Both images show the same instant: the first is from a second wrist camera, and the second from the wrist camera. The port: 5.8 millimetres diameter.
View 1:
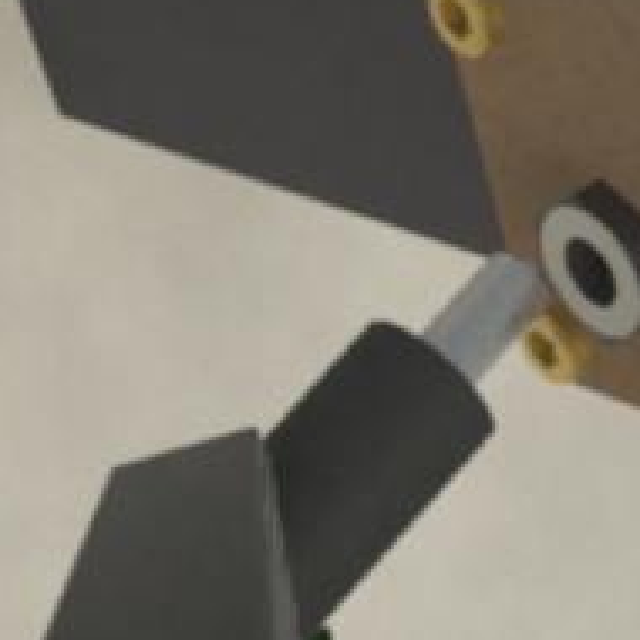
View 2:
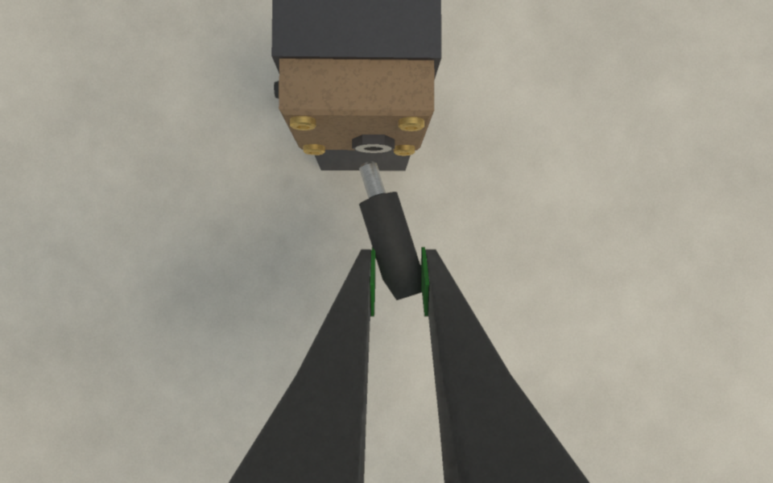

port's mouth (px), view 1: [590, 272]
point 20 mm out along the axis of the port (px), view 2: [373, 215]
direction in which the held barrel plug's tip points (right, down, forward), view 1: [0.67, -0.72, 0.21]
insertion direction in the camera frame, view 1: [0.80, -0.48, 0.35]
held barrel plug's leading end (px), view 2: [367, 163]
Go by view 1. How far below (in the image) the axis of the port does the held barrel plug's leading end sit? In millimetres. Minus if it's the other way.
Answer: -2.4
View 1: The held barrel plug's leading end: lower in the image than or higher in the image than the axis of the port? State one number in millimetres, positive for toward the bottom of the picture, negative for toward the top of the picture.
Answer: -2.4
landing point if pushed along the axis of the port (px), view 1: [570, 245]
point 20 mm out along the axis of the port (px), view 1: [378, 401]
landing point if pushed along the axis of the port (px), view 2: [367, 149]
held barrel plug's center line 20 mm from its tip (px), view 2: [387, 227]
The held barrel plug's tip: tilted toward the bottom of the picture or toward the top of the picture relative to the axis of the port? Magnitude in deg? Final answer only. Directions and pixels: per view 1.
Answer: up, 16°
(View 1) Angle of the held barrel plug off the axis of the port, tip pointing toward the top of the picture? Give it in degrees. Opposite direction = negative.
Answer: 16
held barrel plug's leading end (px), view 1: [527, 271]
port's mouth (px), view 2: [373, 148]
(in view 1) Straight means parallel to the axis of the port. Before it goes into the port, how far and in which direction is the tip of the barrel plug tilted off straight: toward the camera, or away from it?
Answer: 8° toward the camera
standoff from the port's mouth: 4.2 mm
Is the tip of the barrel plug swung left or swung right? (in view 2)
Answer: It's swung left.
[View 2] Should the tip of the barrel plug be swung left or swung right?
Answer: It should be swung right.
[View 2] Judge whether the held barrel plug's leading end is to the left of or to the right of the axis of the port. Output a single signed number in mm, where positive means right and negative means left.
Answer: -1.9
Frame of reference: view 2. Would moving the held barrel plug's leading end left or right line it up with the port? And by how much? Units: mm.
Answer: right, 1.9 mm
